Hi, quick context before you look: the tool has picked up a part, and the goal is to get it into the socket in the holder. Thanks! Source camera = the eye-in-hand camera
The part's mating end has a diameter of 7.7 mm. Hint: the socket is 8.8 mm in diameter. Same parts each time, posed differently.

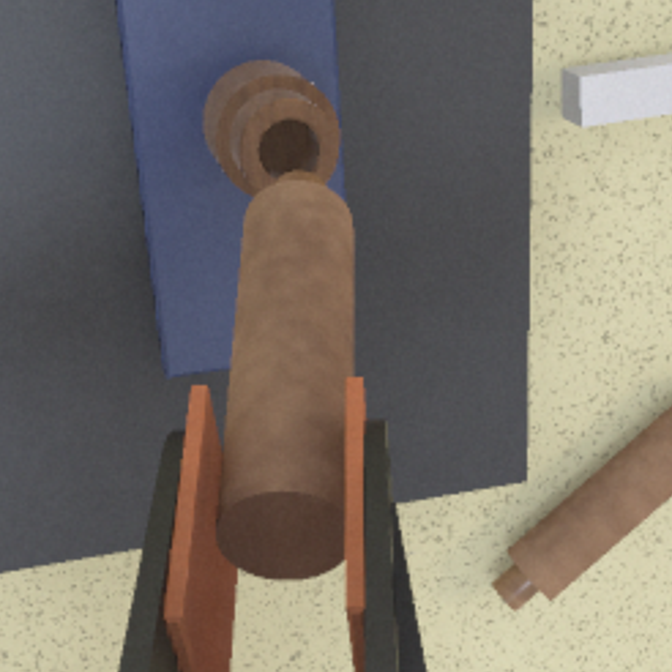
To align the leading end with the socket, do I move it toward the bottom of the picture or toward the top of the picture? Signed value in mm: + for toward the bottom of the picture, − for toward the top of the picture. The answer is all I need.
-1.7
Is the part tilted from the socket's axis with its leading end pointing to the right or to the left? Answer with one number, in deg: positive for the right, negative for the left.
14
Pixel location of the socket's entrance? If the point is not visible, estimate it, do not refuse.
[290, 151]
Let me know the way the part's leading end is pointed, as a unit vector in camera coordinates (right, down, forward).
[-0.03, -0.73, 0.69]
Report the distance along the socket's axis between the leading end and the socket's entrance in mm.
17.1 mm

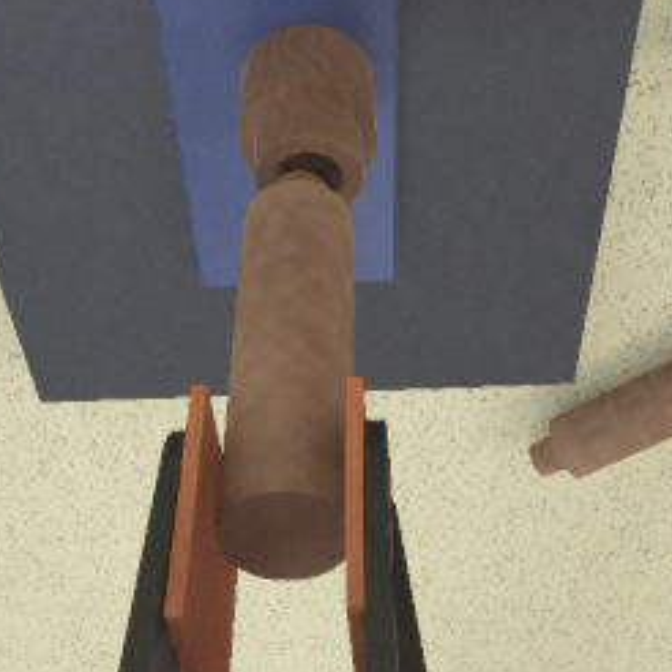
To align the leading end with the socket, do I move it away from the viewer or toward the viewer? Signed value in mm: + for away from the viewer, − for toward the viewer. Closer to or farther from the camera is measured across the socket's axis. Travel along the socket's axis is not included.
-1.0
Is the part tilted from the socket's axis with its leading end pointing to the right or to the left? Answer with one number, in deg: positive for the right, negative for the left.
2
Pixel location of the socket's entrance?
[308, 180]
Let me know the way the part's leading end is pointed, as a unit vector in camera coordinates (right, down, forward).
[-0.03, -0.73, 0.69]
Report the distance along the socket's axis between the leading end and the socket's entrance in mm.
1.6 mm

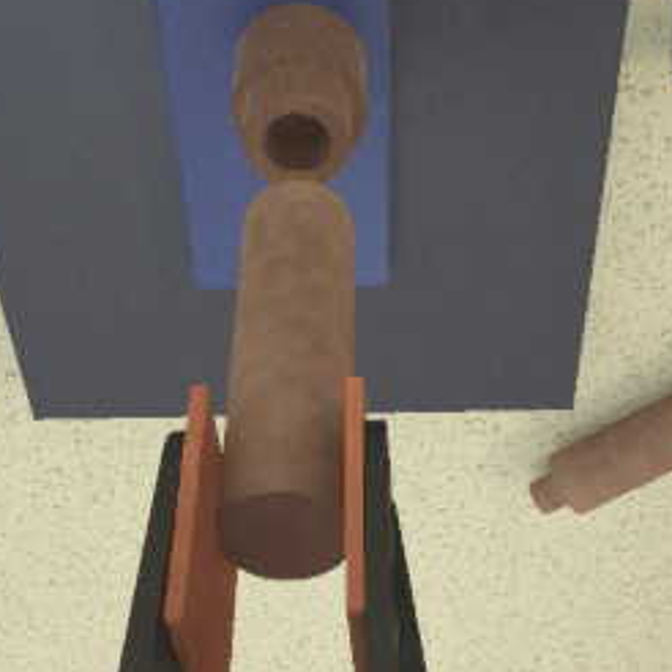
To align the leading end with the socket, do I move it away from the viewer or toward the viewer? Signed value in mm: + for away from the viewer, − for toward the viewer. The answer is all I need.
-3.8
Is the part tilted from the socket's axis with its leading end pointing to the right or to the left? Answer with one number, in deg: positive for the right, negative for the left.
0
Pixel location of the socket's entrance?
[297, 144]
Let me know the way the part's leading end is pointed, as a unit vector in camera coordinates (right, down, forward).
[-0.03, -0.73, 0.69]
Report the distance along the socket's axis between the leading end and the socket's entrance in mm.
5.8 mm

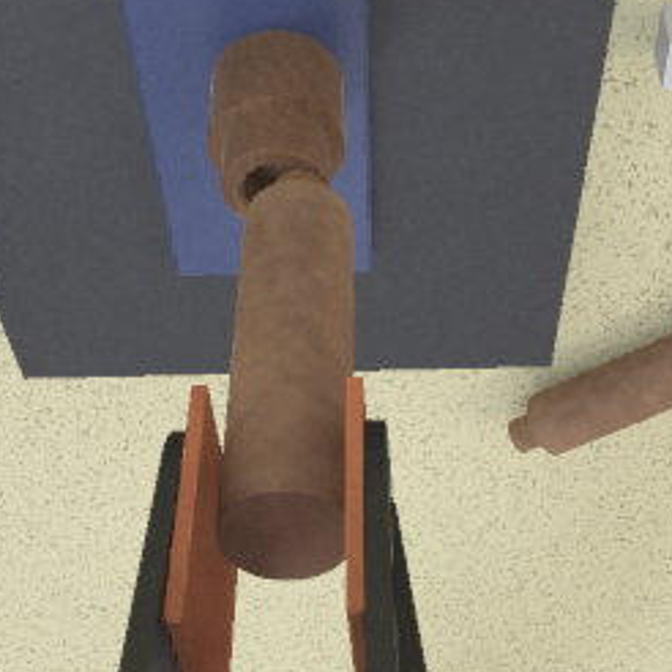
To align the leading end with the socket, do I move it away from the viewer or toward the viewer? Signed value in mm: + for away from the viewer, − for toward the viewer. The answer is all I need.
1.3
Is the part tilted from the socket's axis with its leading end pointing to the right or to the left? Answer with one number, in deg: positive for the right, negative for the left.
1
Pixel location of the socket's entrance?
[275, 191]
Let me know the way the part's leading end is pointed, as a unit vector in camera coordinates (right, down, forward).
[-0.03, -0.73, 0.69]
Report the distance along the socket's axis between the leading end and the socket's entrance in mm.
1.8 mm

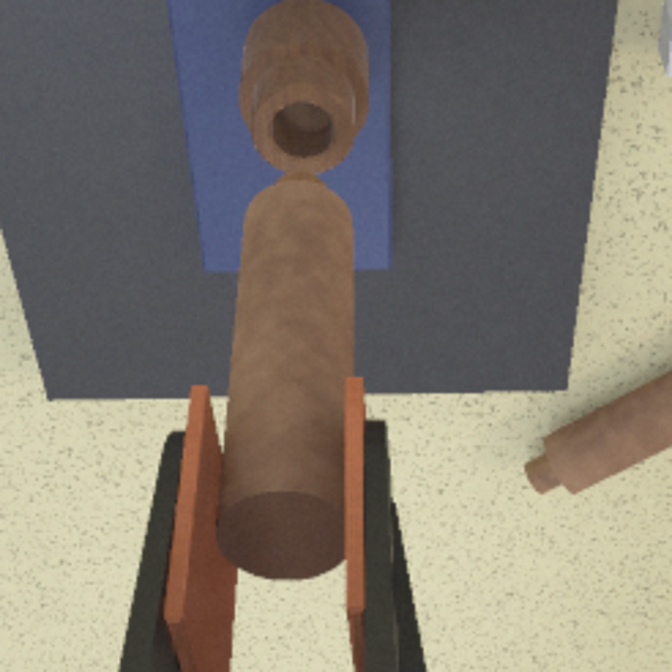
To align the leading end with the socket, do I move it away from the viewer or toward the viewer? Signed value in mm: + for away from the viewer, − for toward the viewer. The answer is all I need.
0.0
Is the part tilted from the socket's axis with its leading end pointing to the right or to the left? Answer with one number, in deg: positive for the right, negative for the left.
0
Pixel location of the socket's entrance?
[302, 132]
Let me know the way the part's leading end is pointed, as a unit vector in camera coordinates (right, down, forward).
[-0.03, -0.73, 0.69]
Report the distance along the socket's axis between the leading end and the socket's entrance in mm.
14.9 mm

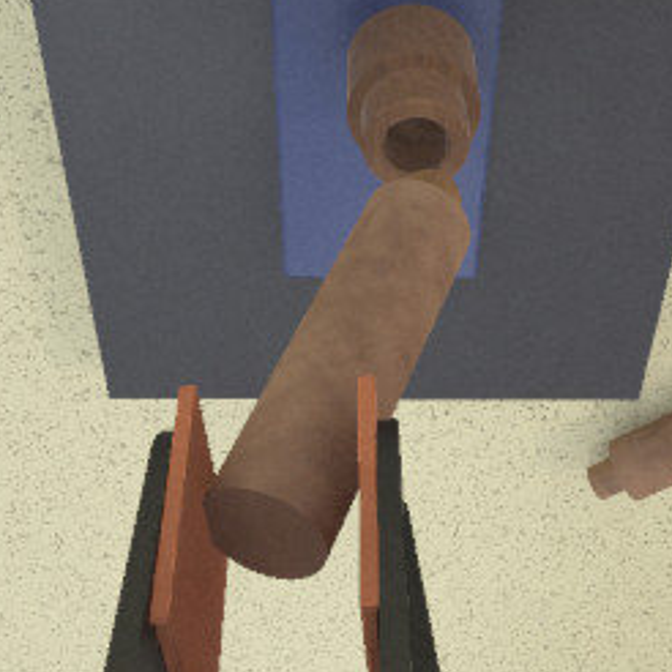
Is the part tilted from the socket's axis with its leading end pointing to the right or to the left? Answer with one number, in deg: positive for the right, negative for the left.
20
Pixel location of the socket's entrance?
[416, 147]
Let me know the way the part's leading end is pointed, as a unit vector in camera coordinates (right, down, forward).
[0.31, -0.71, 0.63]
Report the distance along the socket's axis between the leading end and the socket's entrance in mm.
10.4 mm

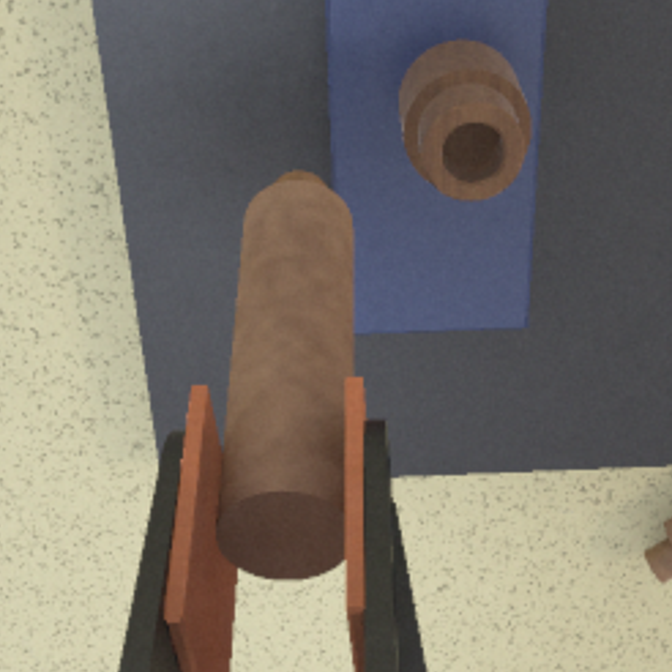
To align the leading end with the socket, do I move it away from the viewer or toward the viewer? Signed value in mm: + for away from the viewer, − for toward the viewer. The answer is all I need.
2.9
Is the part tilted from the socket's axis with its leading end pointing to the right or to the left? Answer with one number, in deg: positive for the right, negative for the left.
3
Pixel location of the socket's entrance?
[473, 154]
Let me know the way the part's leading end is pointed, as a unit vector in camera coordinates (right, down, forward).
[-0.03, -0.73, 0.69]
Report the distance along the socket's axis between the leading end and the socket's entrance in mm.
12.3 mm

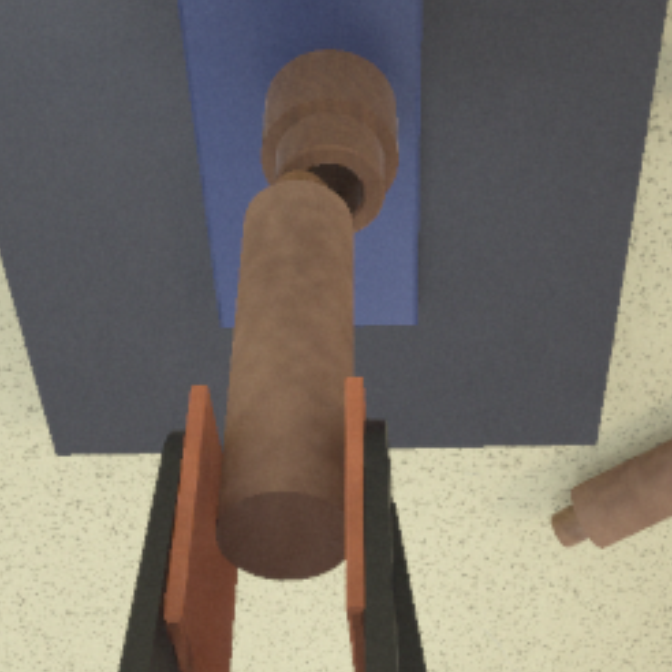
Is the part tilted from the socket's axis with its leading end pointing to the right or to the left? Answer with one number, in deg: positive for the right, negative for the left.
0
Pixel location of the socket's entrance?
[329, 194]
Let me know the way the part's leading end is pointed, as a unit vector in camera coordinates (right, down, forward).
[-0.03, -0.73, 0.69]
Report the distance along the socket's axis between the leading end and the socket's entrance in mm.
0.1 mm
